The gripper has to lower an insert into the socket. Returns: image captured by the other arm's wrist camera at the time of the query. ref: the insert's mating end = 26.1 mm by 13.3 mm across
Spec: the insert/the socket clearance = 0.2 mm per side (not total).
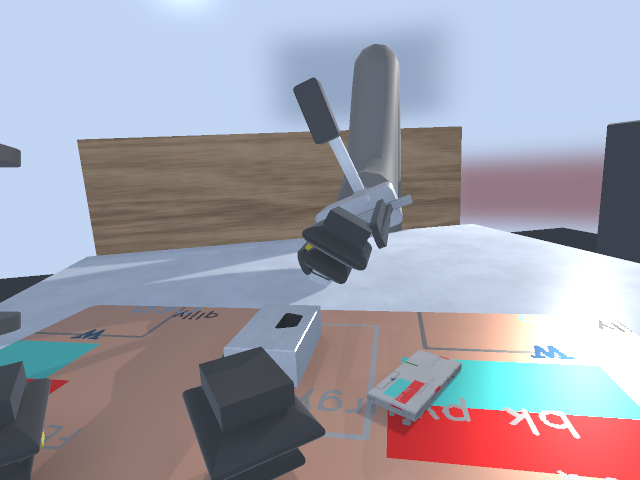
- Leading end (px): [320, 278]
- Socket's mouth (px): [290, 320]
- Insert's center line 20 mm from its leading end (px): [333, 254]
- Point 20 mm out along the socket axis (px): [288, 293]
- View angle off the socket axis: 67 deg
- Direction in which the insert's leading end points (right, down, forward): [-0.47, 0.86, 0.22]
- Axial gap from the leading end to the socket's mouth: 31.0 mm
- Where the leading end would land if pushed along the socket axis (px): [322, 320]

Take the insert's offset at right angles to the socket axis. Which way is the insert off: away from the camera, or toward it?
toward

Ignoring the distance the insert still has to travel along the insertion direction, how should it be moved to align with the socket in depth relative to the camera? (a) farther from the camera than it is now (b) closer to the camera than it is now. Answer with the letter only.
a

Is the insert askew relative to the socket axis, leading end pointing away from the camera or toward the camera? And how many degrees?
Away, 6 deg

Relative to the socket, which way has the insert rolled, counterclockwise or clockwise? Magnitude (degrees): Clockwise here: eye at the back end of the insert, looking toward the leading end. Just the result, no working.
0 deg

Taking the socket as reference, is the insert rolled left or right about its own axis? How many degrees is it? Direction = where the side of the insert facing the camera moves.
0 deg

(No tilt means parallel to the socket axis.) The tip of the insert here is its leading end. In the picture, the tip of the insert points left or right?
left
